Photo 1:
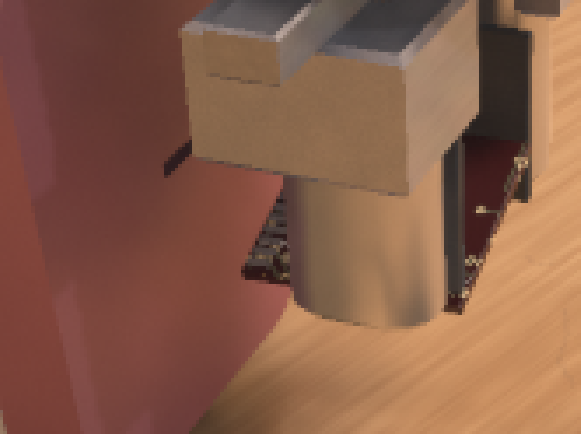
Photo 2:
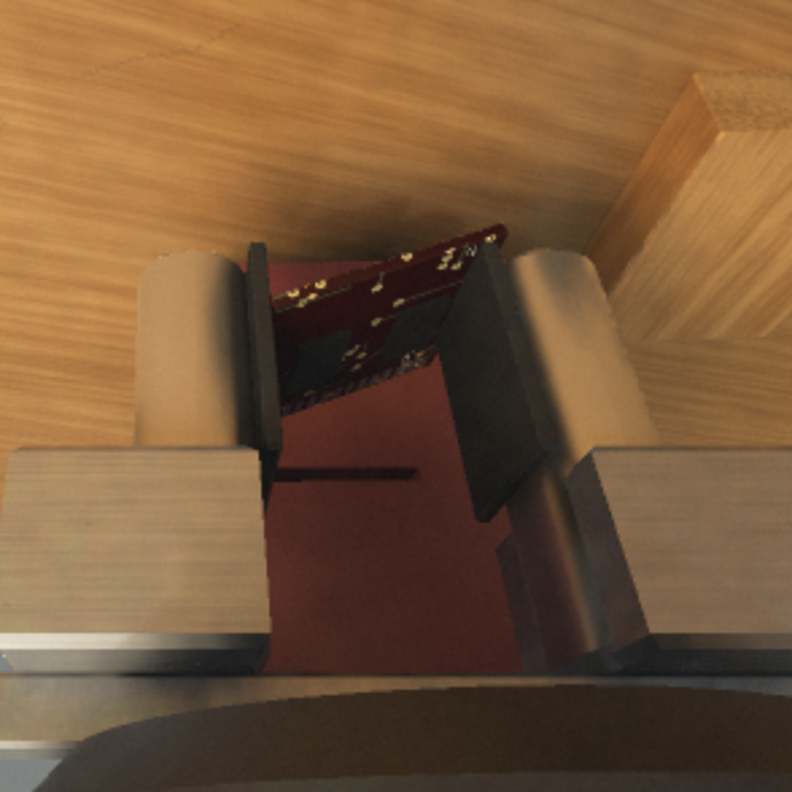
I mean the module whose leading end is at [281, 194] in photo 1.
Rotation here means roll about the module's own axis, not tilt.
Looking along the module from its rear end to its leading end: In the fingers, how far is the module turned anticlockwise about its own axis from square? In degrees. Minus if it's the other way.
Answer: 21
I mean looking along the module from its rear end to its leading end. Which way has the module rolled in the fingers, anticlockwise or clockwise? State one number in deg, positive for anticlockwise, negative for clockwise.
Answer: 21
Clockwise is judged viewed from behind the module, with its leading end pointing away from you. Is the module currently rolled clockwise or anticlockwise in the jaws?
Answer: anticlockwise
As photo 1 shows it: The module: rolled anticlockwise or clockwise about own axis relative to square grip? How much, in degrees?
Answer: 21° anticlockwise
